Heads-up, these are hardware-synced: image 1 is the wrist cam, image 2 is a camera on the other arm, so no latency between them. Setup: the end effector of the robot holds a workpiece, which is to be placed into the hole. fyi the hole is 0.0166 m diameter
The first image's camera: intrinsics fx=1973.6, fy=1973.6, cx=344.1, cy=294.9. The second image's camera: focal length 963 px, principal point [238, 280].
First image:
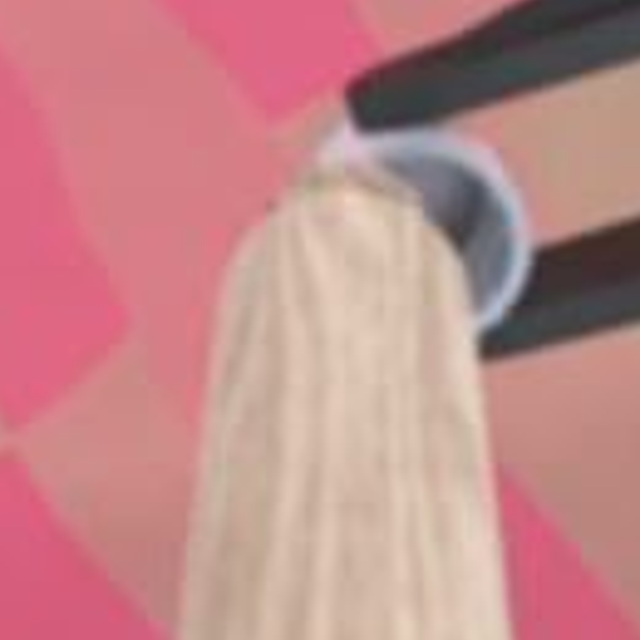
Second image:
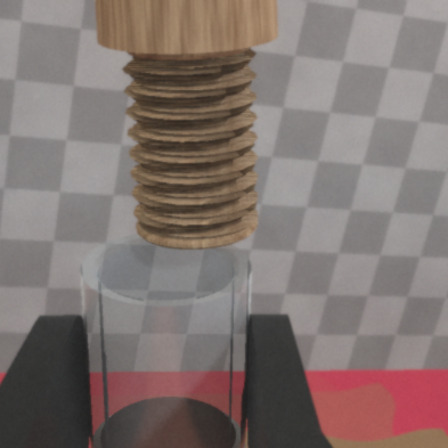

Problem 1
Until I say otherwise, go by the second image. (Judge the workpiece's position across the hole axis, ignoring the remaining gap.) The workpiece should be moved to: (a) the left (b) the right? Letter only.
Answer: a
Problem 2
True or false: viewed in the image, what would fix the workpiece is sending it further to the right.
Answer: False
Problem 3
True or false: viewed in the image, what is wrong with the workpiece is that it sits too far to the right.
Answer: True
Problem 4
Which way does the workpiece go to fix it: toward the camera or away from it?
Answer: Toward the camera, 7 mm.
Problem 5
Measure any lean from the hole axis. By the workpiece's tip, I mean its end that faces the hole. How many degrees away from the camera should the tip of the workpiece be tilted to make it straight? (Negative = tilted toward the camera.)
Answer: 3°
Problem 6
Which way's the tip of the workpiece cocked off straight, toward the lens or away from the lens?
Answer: Toward
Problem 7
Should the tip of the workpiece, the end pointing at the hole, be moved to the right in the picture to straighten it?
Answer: No
